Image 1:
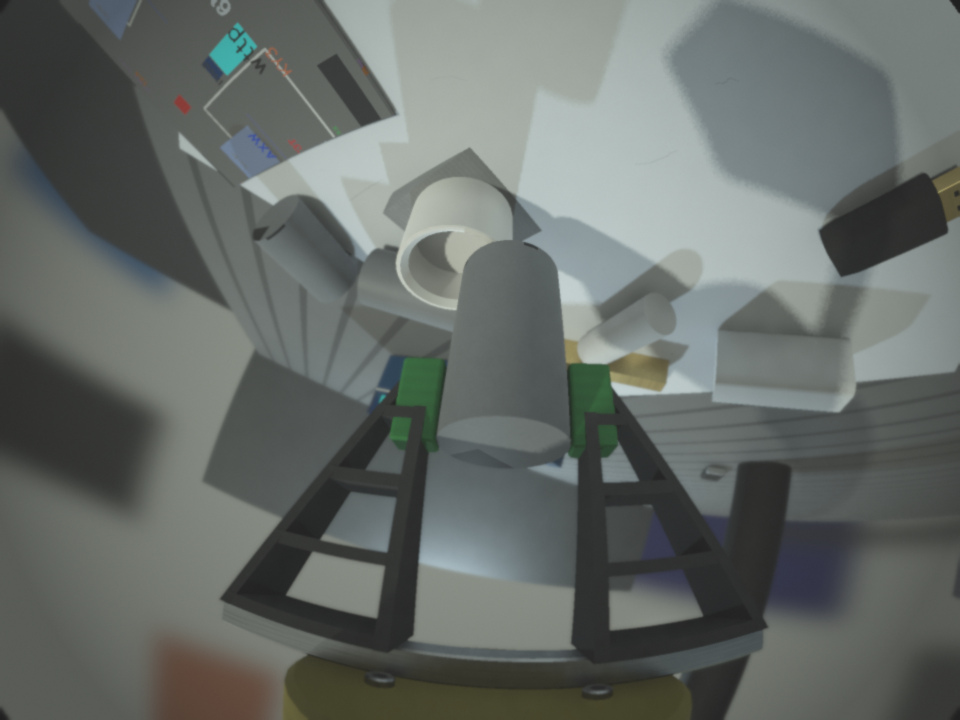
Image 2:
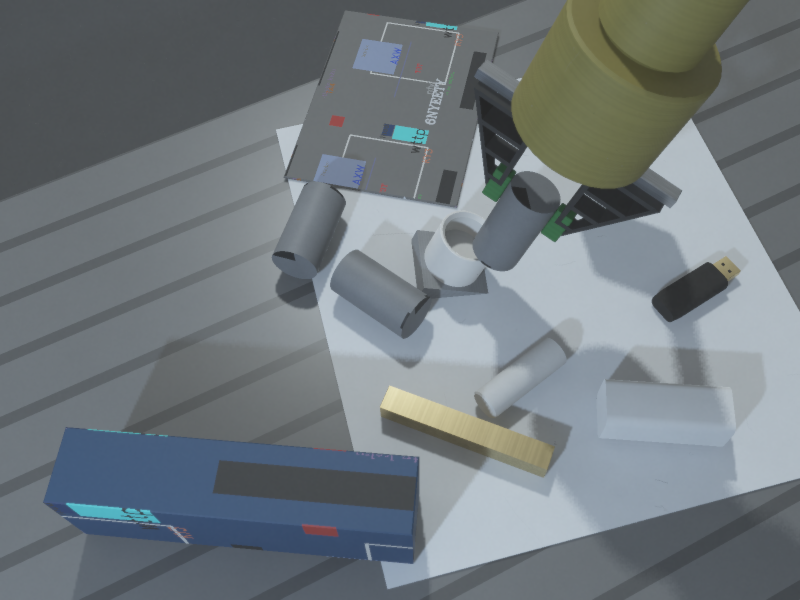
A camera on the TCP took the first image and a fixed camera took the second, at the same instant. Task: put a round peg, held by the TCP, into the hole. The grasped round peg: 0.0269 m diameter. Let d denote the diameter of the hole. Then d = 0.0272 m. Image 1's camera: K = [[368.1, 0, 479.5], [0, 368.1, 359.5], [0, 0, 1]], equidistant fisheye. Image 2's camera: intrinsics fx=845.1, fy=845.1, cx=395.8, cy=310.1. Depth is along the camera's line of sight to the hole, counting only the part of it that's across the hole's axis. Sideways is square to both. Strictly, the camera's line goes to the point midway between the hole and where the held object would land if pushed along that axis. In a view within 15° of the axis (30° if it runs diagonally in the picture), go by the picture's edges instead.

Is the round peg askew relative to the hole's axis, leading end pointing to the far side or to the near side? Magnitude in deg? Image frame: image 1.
far side, 3°
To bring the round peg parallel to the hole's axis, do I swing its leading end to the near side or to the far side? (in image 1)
near side
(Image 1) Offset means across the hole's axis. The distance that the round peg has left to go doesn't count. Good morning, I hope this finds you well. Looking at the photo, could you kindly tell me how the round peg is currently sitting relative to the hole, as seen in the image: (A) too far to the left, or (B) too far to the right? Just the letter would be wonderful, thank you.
B
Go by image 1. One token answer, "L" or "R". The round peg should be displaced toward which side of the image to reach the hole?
L
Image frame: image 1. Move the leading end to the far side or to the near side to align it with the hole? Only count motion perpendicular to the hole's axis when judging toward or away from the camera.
far side
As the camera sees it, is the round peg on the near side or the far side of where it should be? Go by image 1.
the near side
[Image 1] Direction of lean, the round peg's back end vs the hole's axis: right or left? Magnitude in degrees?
left, 1°
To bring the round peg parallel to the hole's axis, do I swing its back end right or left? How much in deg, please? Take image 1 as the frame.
right, 1°
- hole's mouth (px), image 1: [453, 272]
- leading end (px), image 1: [510, 278]
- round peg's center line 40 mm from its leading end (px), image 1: [505, 405]
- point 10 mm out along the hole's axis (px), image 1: [449, 298]
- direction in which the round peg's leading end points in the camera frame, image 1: [0.08, -0.81, 0.58]
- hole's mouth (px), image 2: [469, 235]
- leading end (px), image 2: [495, 250]
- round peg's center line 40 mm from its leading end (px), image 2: [527, 204]
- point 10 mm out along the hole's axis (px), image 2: [476, 225]
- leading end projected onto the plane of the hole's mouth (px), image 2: [494, 252]
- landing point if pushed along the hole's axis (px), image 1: [510, 274]
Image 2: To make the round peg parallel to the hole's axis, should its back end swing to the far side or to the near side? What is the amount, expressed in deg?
near side, 3°
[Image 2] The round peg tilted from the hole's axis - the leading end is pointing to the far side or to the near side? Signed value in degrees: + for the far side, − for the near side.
-3
